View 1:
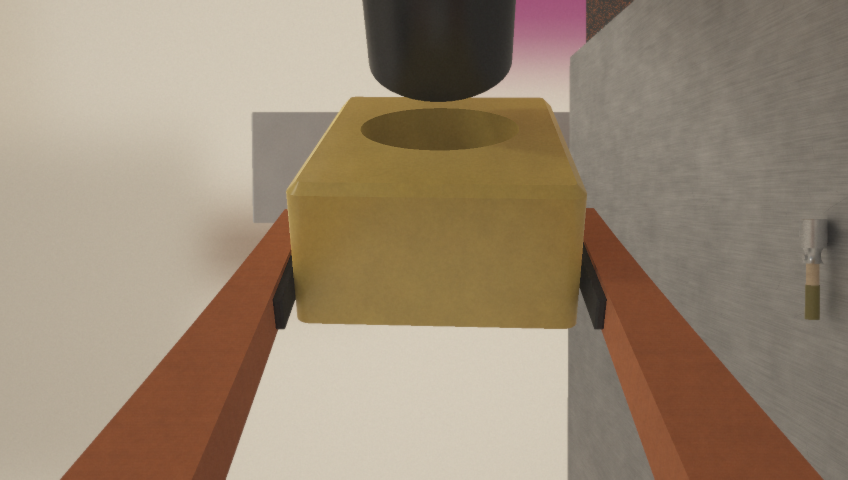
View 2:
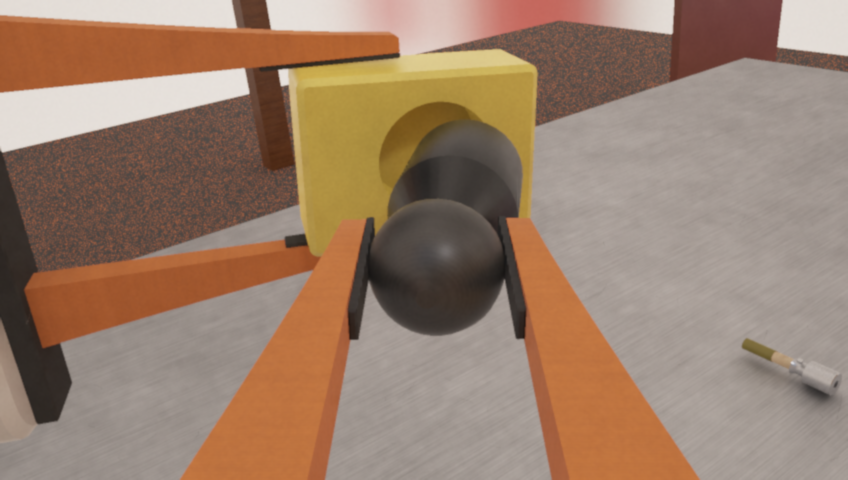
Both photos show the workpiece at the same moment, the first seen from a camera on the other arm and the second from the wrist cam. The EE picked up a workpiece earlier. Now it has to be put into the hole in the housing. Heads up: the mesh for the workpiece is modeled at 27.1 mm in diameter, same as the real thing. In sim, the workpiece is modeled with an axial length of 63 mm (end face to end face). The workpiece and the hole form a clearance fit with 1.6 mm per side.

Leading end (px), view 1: [440, 60]
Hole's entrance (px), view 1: [439, 127]
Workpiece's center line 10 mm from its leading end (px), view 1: [439, 12]
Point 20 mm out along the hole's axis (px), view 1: [439, 18]
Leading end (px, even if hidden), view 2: [466, 173]
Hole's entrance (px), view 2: [437, 160]
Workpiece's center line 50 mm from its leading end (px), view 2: [437, 265]
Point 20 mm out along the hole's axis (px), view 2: [460, 186]
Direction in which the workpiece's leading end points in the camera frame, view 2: [0.15, -0.40, 0.91]
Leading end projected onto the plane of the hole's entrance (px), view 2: [452, 159]
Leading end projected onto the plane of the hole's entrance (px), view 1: [440, 121]
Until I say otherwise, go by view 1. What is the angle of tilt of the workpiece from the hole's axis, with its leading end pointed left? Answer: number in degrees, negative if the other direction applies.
-1
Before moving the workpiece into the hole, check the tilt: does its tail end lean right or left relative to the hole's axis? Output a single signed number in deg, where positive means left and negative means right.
1
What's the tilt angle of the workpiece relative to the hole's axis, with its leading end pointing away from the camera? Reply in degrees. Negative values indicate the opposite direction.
23
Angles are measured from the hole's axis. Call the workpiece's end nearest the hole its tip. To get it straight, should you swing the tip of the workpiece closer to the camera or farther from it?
closer
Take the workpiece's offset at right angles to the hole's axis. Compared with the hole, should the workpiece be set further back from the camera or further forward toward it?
Further forward
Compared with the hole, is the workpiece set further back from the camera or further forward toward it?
Further back
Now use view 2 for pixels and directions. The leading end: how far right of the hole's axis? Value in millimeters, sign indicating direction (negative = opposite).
3.9
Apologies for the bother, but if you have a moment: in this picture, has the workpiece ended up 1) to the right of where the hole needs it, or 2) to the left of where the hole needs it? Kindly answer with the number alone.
1
